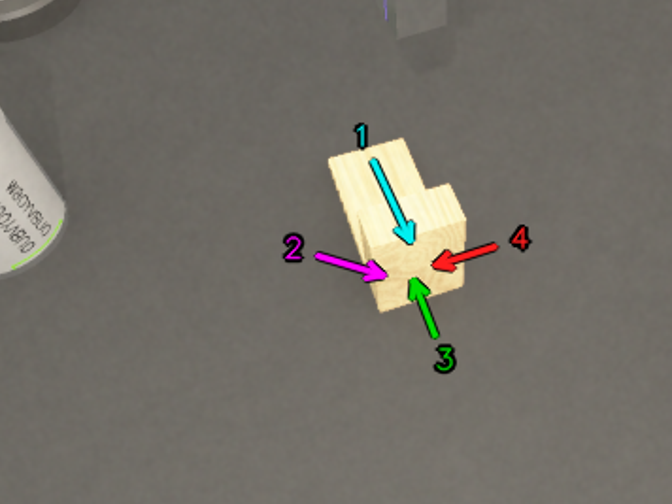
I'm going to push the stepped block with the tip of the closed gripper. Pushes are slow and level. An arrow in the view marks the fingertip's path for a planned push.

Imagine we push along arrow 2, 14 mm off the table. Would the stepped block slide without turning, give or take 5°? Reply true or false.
false
